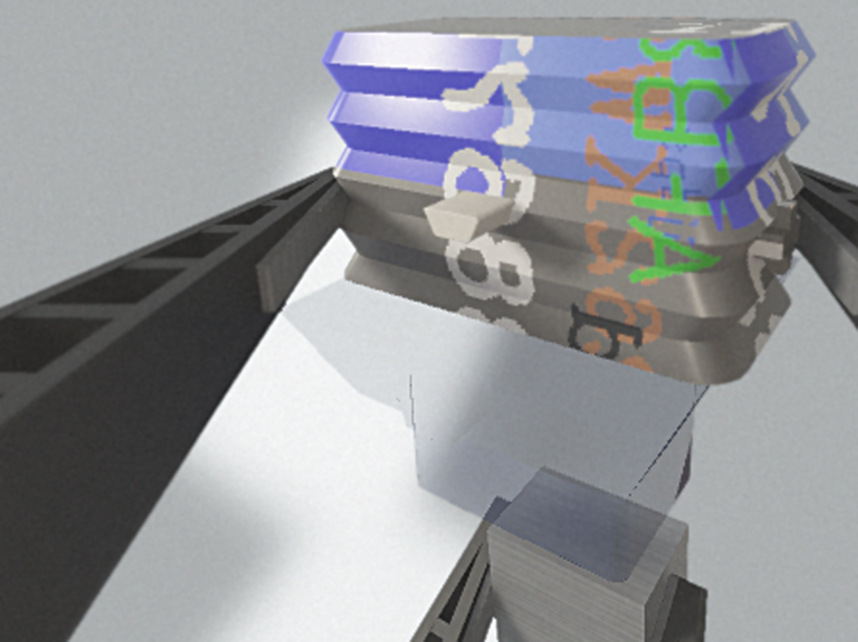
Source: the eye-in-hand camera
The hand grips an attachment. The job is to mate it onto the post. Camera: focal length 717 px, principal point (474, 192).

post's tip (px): (587, 527)
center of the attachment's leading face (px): (553, 480)
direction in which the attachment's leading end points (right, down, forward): [0.04, 0.95, 0.30]
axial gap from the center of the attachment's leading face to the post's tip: 9 mm
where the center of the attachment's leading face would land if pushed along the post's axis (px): (555, 527)

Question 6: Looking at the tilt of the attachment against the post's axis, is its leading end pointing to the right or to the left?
left

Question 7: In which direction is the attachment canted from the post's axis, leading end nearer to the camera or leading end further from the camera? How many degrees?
nearer, 2°

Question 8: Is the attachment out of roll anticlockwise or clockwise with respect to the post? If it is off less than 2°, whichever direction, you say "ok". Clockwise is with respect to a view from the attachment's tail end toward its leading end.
ok

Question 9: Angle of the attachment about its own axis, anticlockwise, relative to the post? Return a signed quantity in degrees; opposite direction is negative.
0

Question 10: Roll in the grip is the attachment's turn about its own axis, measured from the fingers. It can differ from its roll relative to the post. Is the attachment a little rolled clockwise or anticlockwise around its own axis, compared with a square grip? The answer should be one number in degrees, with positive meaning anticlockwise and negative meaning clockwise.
-30

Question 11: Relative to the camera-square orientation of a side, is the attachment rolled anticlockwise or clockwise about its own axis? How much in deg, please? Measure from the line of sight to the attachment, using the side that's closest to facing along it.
clockwise, 30°
